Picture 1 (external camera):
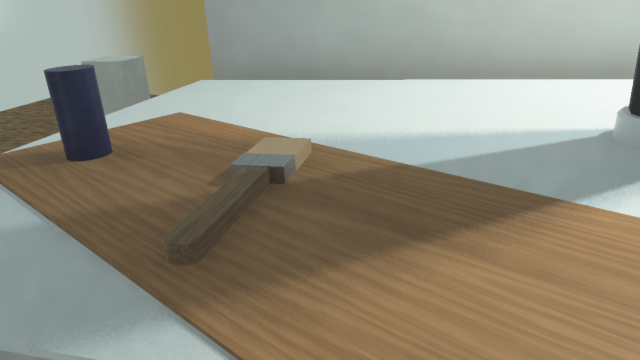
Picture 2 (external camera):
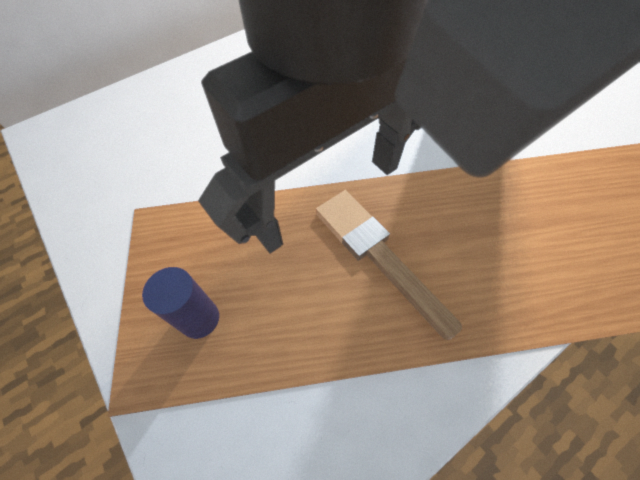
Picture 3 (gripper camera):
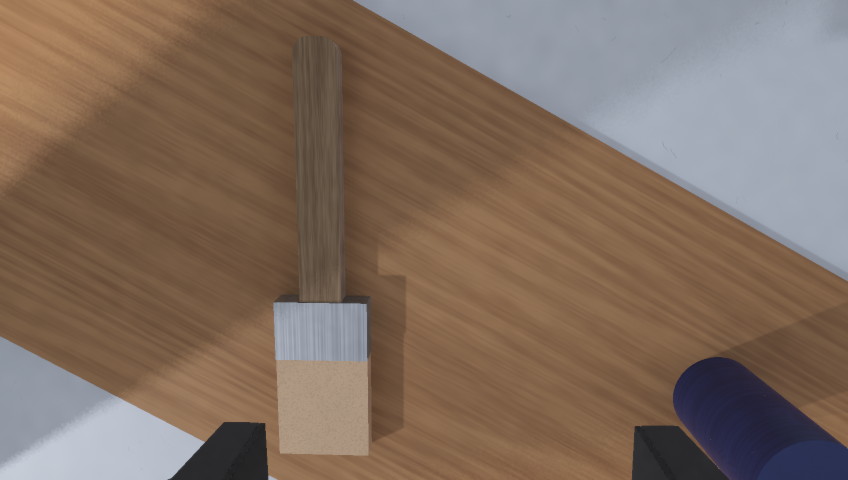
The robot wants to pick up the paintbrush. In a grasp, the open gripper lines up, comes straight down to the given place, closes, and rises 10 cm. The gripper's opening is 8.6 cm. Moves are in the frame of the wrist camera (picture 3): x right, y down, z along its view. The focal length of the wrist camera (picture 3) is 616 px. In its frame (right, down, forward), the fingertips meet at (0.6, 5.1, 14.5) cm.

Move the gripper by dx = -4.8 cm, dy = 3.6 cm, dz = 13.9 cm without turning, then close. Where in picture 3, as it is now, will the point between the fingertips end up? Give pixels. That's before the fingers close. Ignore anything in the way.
(333, 426)

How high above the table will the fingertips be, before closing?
0.4 cm

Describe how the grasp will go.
It's held firmly, and lifts cleanly.
